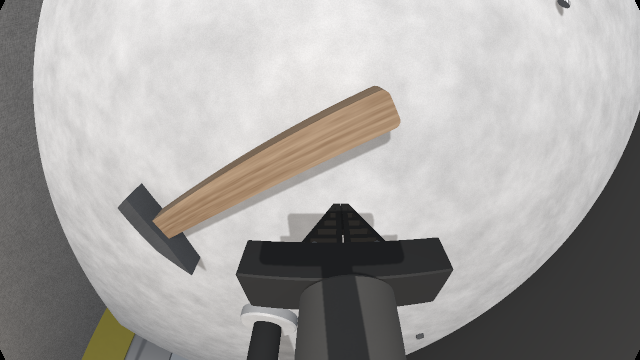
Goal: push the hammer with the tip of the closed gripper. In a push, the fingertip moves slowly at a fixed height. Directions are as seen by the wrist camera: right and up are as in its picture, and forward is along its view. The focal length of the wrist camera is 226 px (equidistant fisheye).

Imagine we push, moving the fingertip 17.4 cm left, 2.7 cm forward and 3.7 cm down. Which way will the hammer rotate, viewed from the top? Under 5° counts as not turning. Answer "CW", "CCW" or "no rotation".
no rotation

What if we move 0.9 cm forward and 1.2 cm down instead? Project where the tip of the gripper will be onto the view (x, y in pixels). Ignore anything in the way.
[339, 219]
